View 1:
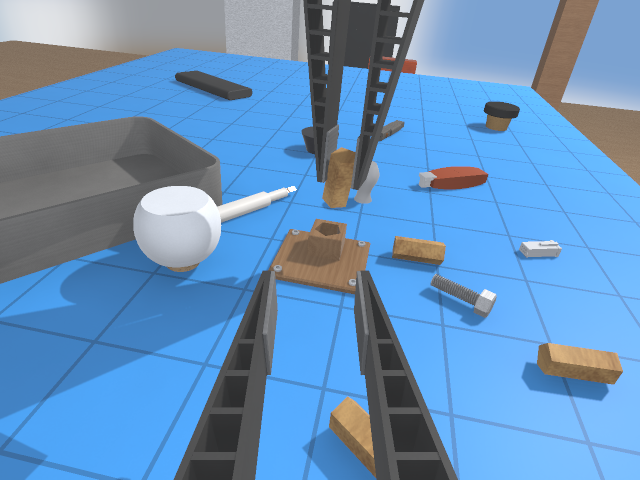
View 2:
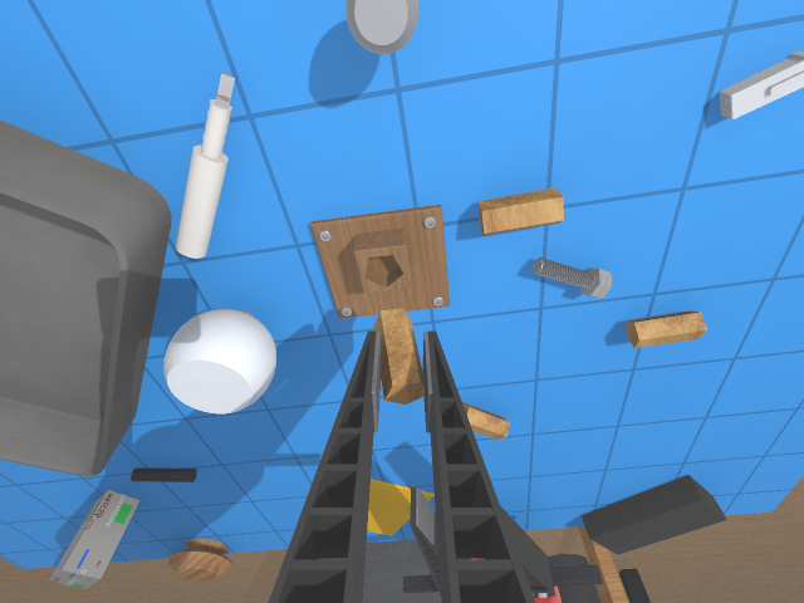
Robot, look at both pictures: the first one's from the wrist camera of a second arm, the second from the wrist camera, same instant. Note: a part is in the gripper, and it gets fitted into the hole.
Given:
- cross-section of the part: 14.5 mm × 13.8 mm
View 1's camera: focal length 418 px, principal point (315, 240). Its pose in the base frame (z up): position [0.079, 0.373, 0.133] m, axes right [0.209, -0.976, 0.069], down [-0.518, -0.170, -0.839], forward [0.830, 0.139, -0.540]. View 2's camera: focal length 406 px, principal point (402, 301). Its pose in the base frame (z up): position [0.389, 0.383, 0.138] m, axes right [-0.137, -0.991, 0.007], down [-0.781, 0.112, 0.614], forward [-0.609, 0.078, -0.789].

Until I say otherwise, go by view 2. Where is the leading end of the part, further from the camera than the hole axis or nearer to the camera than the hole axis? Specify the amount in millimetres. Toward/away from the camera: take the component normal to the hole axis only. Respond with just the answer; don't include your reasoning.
Further, 5.9 mm
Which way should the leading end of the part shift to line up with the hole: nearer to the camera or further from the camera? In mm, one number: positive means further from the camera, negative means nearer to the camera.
-5.9
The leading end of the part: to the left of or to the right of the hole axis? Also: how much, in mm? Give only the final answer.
Right, 4.4 mm
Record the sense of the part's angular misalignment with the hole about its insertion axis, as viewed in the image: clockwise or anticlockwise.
clockwise
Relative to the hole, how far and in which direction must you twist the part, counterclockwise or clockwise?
Twist it 8° counterclockwise.
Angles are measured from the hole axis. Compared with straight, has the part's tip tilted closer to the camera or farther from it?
Closer to the camera.
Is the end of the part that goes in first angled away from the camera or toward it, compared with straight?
toward
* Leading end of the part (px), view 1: (335, 200)
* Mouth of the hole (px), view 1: (328, 229)
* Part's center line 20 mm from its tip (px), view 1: (341, 172)
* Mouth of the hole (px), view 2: (383, 270)
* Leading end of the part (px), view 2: (392, 319)
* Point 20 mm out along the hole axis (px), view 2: (381, 300)
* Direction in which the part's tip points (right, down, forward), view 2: [-0.16, -0.75, 0.65]
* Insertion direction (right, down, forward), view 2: [-0.01, -0.61, 0.79]
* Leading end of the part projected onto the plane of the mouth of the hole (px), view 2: (393, 283)
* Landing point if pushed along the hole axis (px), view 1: (331, 235)
